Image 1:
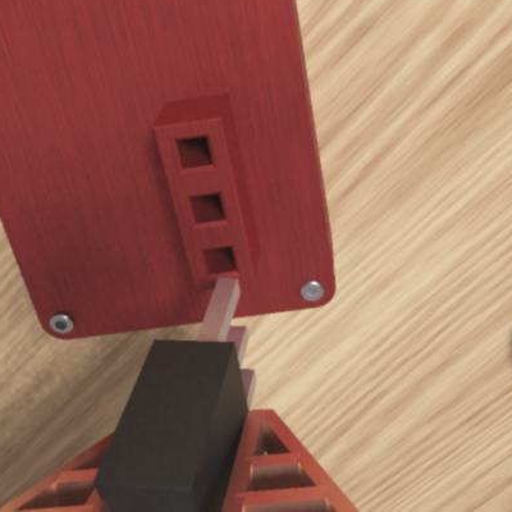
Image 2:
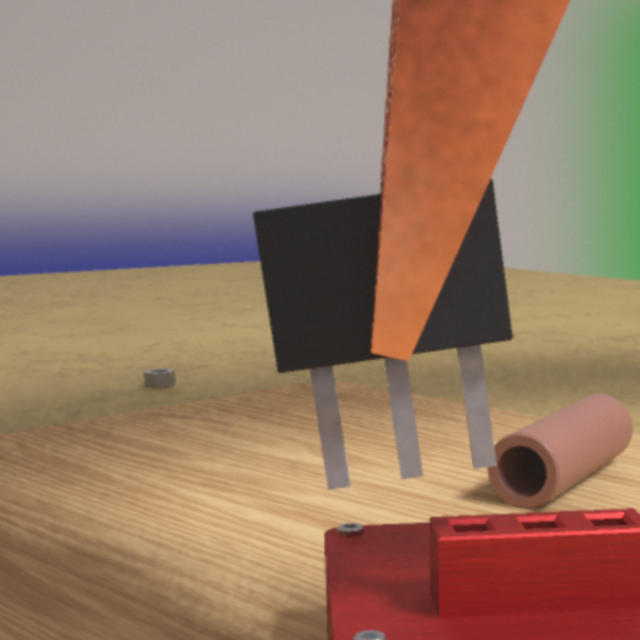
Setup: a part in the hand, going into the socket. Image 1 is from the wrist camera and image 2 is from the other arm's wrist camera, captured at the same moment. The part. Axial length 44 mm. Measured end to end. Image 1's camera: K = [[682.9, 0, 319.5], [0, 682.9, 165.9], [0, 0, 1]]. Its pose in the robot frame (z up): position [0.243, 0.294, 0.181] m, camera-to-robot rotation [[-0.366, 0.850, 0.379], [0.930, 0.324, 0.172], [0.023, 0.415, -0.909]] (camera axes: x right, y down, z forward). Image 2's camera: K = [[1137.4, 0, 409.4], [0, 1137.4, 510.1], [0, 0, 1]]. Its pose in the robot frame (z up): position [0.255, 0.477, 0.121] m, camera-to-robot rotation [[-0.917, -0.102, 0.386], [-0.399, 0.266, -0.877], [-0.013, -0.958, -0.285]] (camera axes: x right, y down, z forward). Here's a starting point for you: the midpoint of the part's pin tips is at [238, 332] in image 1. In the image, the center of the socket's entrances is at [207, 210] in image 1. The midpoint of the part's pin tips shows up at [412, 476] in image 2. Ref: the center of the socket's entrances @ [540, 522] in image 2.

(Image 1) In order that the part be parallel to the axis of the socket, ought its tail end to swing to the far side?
No
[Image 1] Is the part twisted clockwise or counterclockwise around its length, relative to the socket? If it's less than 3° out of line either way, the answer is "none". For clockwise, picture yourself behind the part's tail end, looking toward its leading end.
Clockwise
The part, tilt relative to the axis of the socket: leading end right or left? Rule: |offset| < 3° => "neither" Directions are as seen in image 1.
Right
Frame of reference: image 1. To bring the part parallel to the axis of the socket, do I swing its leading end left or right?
Left
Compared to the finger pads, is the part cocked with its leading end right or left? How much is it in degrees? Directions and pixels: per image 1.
9° right
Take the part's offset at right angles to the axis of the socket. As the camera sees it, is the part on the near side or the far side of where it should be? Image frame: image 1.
the far side
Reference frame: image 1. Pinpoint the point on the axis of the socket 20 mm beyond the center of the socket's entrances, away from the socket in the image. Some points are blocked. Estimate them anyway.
[191, 267]
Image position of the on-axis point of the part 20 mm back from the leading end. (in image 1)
[213, 419]
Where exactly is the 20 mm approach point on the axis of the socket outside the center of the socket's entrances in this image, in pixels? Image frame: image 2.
[543, 406]
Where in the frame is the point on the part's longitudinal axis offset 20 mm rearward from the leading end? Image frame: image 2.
[394, 354]
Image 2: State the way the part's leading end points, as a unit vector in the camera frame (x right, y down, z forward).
[0.14, 0.98, 0.14]
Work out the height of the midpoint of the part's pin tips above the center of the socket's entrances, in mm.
10
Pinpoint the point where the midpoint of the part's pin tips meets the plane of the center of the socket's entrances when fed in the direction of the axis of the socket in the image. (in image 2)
[412, 532]
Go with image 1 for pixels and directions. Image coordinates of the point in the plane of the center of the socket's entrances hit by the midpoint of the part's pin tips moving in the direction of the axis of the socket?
[242, 302]
